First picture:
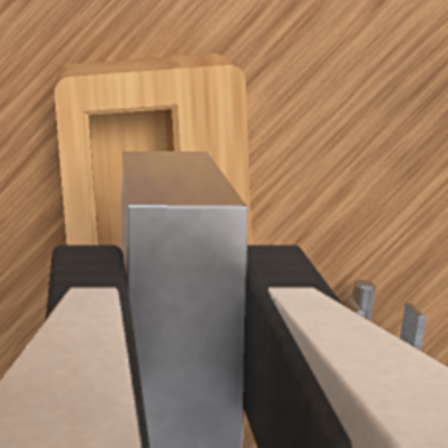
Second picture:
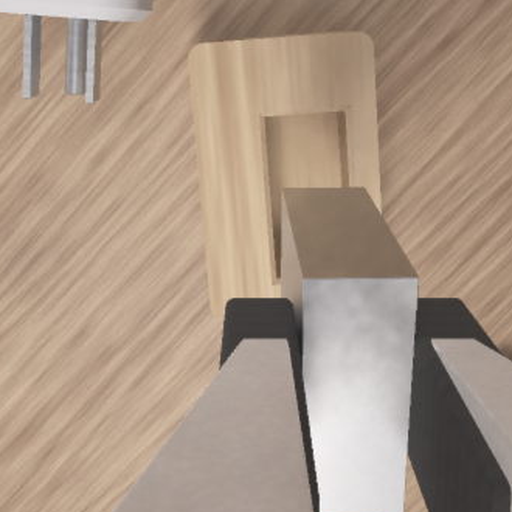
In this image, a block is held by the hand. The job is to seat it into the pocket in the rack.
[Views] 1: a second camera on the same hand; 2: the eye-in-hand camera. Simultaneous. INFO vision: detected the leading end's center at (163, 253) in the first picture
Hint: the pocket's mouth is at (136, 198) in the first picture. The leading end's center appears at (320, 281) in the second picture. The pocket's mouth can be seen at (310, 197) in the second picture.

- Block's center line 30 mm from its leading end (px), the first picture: (183, 338)
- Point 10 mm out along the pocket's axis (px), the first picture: (139, 215)
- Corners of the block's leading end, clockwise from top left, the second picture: (281, 187), (364, 186), (356, 367), (279, 369)
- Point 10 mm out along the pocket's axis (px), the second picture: (314, 209)
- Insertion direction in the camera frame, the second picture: [0.00, -0.16, 0.99]
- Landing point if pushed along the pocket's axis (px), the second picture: (303, 215)
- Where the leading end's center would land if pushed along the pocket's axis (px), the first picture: (142, 179)

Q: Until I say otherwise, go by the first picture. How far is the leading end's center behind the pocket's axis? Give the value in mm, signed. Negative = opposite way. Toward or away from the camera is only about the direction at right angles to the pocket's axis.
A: -4

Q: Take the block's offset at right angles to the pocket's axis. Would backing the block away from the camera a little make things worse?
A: No

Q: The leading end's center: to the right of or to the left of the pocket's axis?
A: Right

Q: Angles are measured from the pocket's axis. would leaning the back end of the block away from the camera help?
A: yes

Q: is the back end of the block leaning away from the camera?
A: no

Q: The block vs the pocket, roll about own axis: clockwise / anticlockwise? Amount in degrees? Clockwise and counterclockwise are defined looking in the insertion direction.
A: Clockwise, 4°

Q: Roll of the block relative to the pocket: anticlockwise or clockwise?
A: Clockwise

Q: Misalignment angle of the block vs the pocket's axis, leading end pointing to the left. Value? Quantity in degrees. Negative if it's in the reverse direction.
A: -1

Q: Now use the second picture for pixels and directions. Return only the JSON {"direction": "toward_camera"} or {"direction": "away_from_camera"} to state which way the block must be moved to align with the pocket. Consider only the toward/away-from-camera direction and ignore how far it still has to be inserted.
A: {"direction": "toward_camera"}

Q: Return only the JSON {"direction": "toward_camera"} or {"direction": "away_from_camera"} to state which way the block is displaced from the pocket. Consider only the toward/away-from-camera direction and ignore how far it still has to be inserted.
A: {"direction": "away_from_camera"}
